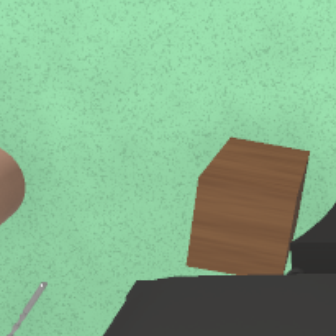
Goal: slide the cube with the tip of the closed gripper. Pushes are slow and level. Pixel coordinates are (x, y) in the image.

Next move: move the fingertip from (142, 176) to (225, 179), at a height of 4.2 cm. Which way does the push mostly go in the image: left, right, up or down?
right

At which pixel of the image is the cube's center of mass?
(253, 203)

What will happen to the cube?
It slides, and turns clockwise by about 25° (seen from above).
